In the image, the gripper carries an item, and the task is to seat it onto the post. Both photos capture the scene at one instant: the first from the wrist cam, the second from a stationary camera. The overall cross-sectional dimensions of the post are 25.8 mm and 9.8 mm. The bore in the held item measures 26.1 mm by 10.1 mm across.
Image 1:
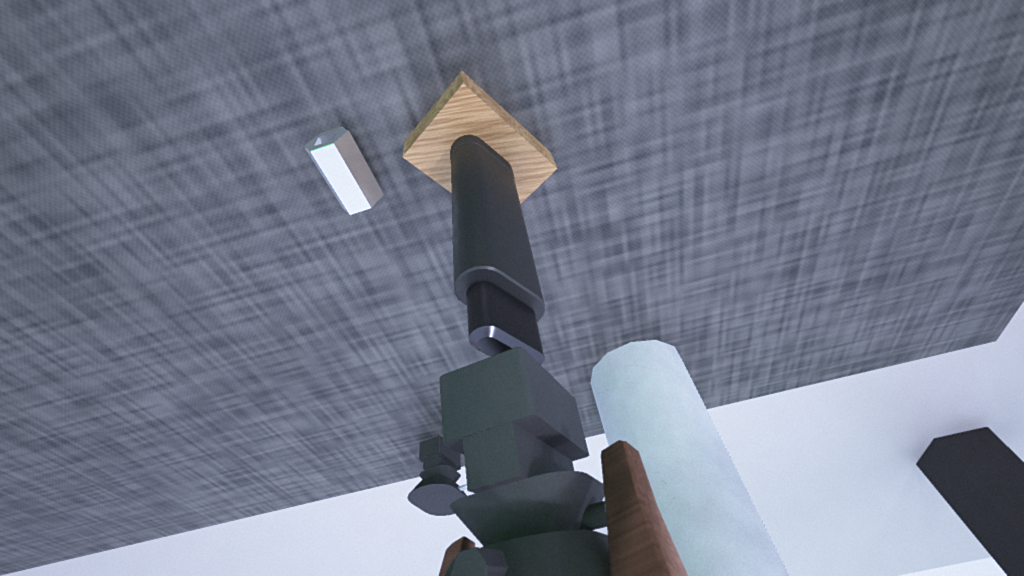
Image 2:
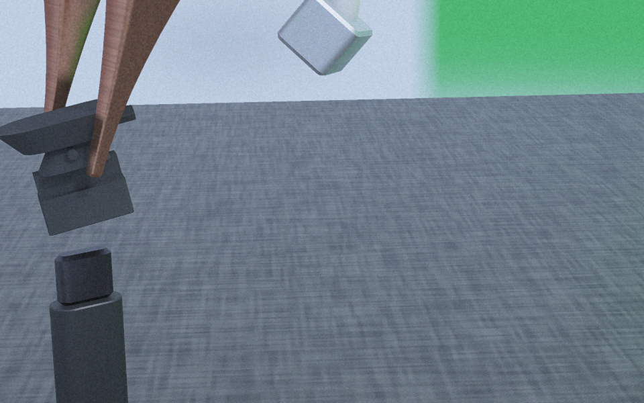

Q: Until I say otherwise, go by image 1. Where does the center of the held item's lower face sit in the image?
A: [513, 388]
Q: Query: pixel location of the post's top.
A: [508, 356]
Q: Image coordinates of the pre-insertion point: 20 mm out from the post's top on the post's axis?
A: [517, 418]
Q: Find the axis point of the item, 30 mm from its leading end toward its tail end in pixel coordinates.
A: [535, 521]
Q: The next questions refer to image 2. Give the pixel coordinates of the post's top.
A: [82, 250]
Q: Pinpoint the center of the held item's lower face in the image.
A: [90, 219]
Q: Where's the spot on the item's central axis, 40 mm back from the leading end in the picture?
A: [65, 130]
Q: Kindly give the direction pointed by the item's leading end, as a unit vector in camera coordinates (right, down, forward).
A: [0.22, 0.94, 0.26]
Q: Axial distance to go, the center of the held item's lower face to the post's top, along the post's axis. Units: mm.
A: 14.3 mm
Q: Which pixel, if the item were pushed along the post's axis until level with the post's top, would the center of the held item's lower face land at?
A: [92, 250]
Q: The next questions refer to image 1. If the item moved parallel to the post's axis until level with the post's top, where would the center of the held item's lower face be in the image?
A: [507, 345]
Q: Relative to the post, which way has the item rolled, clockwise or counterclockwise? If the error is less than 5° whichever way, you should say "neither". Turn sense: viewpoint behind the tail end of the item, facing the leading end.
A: clockwise
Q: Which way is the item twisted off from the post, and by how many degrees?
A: Clockwise, 19°
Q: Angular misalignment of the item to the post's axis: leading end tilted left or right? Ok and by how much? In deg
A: left, 1°
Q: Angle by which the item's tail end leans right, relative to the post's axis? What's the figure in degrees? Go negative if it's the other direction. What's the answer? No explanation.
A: +1
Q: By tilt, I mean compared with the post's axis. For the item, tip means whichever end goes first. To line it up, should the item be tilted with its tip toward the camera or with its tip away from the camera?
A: Tilt it 12° with its tip away from the camera.
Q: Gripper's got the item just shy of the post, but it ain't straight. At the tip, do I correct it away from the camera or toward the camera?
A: Away
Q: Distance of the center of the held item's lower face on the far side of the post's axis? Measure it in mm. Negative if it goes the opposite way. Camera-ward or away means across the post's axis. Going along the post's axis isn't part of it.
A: -4.3
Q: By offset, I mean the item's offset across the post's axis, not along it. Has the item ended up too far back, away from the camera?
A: No
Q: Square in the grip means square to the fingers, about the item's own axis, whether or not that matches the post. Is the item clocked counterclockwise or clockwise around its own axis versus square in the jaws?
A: clockwise
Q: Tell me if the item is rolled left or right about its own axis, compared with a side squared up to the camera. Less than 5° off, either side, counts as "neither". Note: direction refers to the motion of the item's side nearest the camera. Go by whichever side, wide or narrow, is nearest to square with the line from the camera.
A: left
